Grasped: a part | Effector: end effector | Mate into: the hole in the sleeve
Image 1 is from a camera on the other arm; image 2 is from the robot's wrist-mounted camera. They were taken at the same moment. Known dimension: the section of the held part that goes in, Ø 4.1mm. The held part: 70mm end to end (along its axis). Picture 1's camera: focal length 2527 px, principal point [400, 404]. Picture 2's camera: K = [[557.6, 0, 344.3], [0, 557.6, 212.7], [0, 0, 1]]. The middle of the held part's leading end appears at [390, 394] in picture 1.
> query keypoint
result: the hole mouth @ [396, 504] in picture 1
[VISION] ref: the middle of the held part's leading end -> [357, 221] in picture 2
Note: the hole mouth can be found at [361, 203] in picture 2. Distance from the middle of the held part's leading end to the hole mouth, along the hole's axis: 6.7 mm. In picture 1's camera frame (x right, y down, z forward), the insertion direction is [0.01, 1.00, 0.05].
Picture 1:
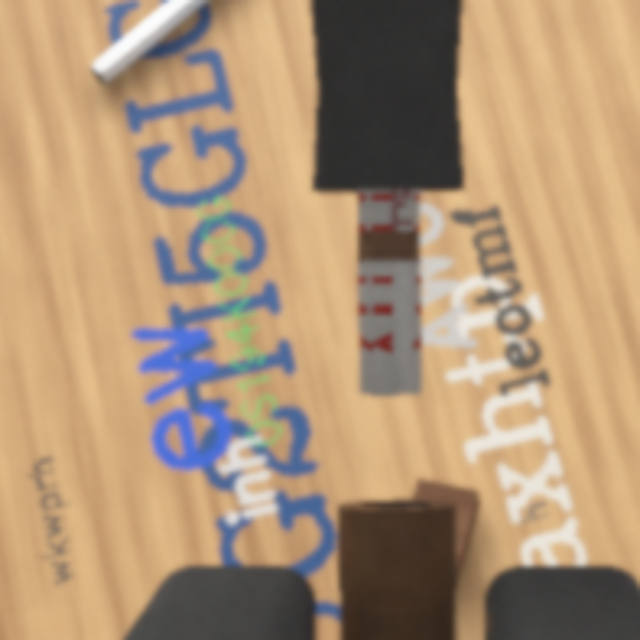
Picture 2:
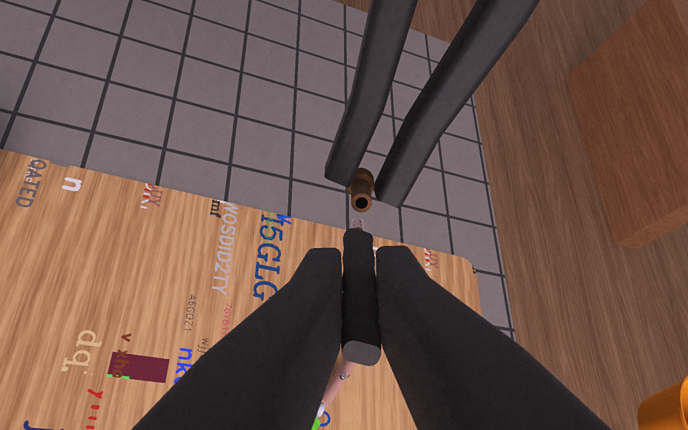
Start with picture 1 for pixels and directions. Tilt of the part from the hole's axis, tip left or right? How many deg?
0.0 deg
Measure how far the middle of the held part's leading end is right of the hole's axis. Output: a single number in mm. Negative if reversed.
-0.3
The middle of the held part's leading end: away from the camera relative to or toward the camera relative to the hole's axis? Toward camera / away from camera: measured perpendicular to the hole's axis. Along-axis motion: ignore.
away
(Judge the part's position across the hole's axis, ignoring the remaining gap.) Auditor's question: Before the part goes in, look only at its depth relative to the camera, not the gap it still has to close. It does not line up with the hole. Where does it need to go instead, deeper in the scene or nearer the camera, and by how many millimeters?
Nearer the camera, 4.5 mm
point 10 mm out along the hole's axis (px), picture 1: [394, 344]
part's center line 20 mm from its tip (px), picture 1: [387, 79]
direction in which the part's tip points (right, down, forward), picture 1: [0.01, 1.00, 0.05]
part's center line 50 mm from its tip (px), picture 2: [360, 303]
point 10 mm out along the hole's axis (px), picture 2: [362, 214]
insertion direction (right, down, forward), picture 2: [0.01, -0.42, 0.91]
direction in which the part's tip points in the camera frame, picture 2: [0.01, -0.42, 0.91]
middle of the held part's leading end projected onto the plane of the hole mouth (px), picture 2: [357, 213]
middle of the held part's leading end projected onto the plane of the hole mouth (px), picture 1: [392, 498]
